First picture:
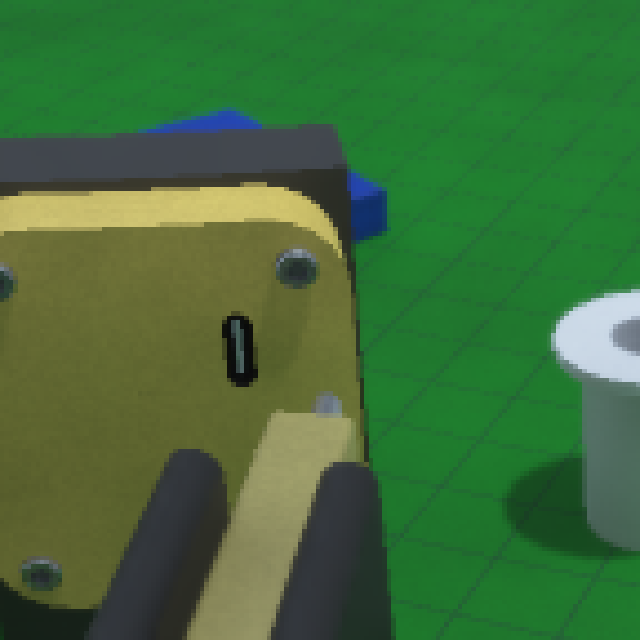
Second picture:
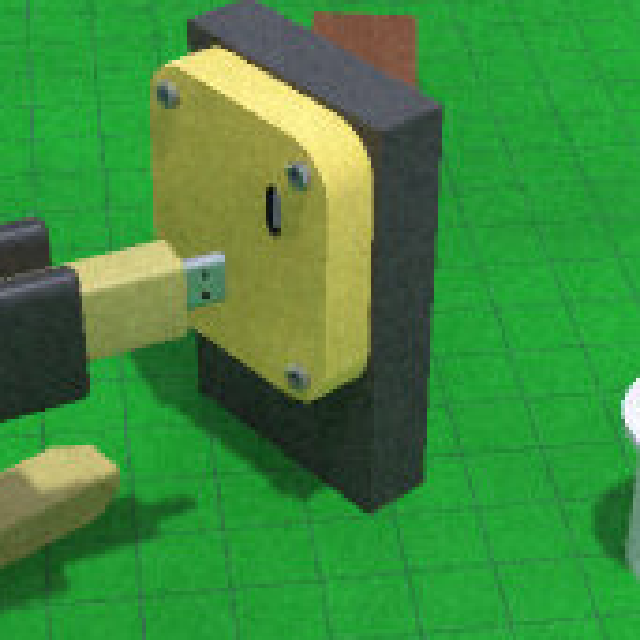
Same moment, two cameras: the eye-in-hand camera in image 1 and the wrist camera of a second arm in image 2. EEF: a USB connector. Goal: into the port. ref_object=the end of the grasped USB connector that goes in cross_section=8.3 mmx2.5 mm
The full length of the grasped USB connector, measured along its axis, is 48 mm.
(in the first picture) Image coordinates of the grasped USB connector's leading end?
(330, 426)
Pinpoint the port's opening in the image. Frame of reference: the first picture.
(239, 350)
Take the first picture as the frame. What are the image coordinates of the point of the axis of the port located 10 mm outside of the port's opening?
(247, 398)
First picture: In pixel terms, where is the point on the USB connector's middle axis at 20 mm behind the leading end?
(291, 544)
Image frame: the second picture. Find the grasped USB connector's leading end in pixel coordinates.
(223, 275)
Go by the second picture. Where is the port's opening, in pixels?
(273, 211)
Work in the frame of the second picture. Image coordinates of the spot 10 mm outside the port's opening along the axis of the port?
(220, 235)
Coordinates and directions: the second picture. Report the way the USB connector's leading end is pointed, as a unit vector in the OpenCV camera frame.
[0.87, -0.25, 0.42]
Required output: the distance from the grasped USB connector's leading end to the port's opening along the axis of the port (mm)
15.5
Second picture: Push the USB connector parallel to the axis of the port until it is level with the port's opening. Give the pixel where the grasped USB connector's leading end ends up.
(305, 236)
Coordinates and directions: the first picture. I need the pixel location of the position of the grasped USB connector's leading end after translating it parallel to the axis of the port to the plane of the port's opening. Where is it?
(311, 351)
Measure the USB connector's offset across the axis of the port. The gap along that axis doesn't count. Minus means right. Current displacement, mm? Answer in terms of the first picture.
-7.3 mm
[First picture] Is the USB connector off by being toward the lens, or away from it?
Away from the lens, 1.4 mm.
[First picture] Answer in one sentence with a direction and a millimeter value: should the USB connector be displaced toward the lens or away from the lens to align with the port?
It should be displaced 1.4 mm toward the lens.
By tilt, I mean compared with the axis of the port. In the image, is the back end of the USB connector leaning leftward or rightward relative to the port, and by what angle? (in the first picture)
Leftward, 17°
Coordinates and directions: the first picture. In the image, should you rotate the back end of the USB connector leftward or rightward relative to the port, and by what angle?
Rightward, 17°
